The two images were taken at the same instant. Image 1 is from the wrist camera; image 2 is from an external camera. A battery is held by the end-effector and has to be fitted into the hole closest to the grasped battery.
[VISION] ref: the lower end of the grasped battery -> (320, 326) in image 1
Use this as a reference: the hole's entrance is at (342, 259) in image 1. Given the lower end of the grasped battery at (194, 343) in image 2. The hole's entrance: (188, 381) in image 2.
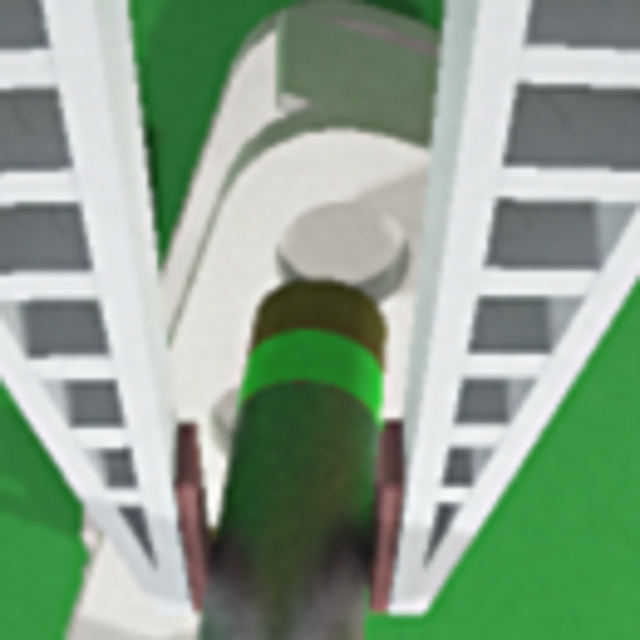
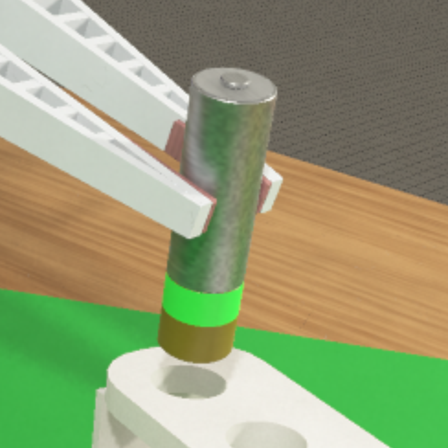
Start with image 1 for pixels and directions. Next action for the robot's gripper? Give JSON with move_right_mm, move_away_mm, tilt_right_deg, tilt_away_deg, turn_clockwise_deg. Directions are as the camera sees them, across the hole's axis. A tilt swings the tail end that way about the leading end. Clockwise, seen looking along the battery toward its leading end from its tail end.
{"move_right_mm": 3.5, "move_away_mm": -2.5, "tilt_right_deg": 7, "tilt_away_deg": -6, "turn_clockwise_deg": 0}
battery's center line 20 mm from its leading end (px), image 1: (306, 435)
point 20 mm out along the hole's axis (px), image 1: (347, 345)
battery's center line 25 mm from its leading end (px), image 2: (208, 251)
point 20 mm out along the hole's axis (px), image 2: (197, 306)
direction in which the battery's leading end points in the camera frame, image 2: [-0.10, 0.76, 0.64]
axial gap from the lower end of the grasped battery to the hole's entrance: 12 mm
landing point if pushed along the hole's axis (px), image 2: (189, 389)
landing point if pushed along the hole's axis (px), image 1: (318, 275)
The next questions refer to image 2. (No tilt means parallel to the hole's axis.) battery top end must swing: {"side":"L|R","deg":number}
{"side":"L","deg":2}
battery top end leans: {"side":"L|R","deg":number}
{"side":"R","deg":2}
